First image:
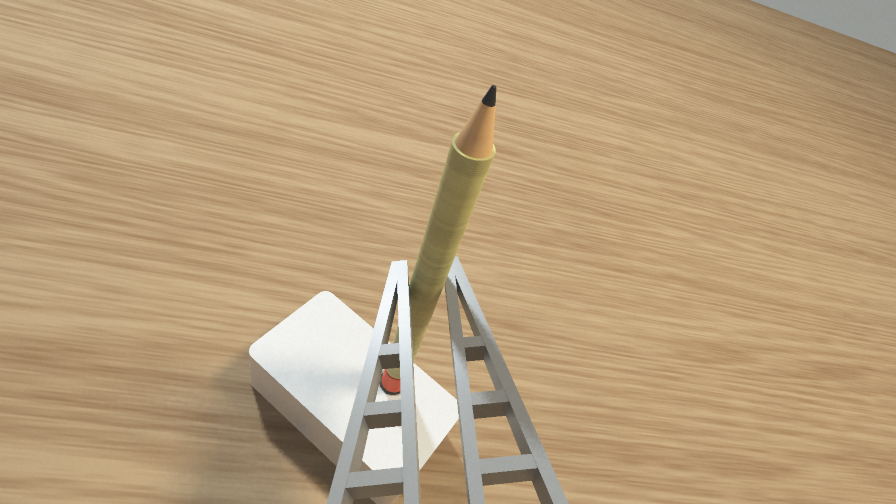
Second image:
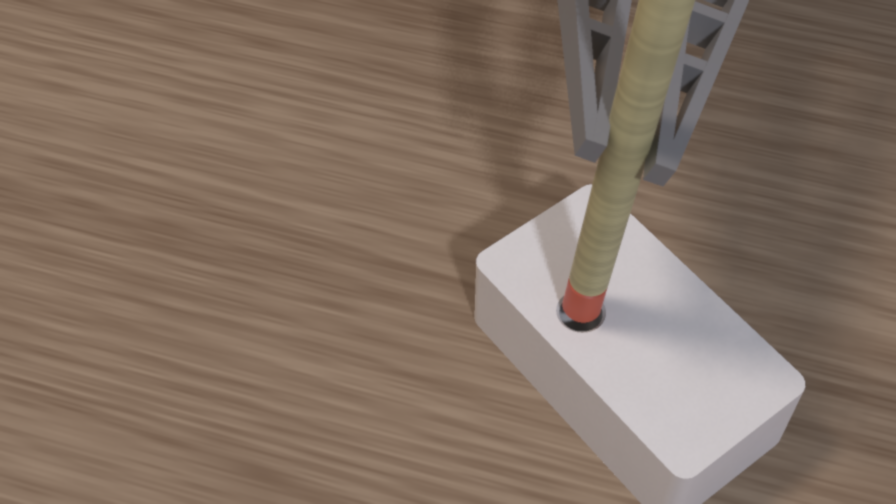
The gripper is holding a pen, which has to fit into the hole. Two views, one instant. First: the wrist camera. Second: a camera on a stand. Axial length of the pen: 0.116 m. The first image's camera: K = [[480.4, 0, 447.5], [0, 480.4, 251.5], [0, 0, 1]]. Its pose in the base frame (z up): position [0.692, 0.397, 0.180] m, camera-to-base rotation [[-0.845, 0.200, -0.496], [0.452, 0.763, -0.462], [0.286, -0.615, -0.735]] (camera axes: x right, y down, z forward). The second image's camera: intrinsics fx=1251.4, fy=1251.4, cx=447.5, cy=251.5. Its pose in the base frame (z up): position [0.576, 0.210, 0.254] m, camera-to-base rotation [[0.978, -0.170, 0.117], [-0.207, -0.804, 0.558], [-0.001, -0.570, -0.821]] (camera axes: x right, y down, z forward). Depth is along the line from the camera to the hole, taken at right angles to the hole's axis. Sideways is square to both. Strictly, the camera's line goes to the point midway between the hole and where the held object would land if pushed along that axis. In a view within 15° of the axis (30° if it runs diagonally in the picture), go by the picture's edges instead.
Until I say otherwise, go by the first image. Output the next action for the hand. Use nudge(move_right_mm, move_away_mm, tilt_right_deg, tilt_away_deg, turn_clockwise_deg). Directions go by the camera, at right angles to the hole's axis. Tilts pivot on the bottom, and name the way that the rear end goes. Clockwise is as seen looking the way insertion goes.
nudge(-0.3, 0.4, 3, 1, 0)
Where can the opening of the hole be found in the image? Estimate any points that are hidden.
[392, 381]
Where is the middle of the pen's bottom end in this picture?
[393, 381]
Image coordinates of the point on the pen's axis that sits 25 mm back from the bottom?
[405, 347]
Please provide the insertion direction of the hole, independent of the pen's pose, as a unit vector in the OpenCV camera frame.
[-0.29, 0.61, 0.74]
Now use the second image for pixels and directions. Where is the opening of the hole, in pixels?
[581, 311]
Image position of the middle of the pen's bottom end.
[581, 308]
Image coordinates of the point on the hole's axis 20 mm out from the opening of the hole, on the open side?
[589, 259]
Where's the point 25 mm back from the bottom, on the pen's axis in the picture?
[599, 243]
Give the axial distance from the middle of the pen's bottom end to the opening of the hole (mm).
0.6
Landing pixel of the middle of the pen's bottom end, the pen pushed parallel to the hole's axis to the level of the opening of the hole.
[580, 309]
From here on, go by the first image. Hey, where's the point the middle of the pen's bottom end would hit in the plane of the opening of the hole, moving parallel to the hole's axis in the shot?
[393, 382]
